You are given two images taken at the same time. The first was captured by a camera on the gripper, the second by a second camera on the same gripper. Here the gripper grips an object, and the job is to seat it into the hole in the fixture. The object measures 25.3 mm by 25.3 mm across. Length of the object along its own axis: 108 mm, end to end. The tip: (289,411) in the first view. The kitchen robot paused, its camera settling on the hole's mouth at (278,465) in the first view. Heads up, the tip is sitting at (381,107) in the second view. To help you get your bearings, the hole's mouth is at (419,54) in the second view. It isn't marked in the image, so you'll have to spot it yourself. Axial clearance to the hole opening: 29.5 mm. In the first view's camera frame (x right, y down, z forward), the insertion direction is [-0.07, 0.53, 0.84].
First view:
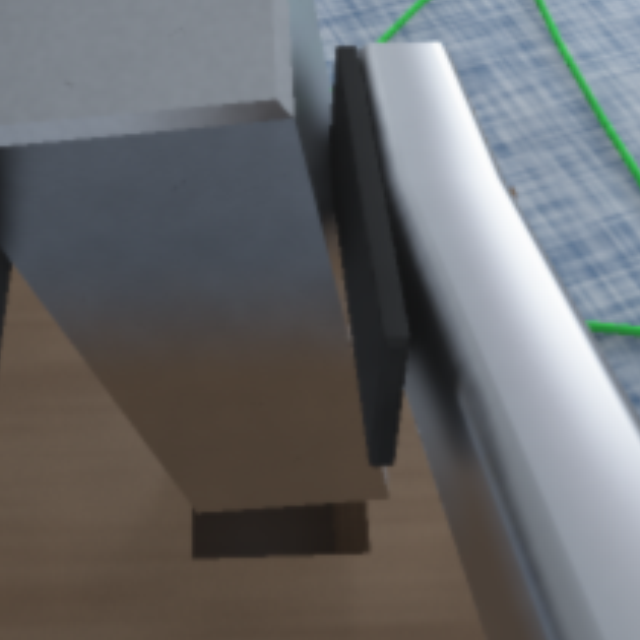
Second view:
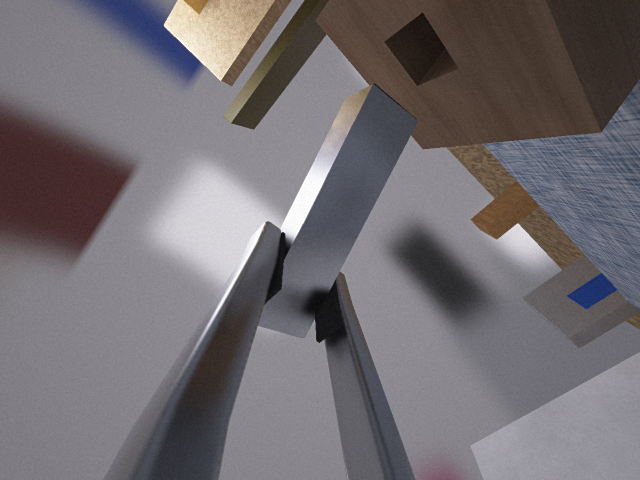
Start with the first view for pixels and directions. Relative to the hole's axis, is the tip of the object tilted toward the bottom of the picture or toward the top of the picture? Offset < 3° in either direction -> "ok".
ok
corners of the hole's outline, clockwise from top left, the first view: (190,381), (358,377), (370,553), (191,559)
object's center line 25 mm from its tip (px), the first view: (265,350)
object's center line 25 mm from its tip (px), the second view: (354,158)
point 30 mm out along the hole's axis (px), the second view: (379,107)
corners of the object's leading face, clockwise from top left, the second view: (349,97), (375,83), (416,118), (385,125)
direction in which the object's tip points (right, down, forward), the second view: [0.46, -0.89, -0.07]
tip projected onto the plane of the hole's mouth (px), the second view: (420,54)
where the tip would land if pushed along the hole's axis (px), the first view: (277,467)
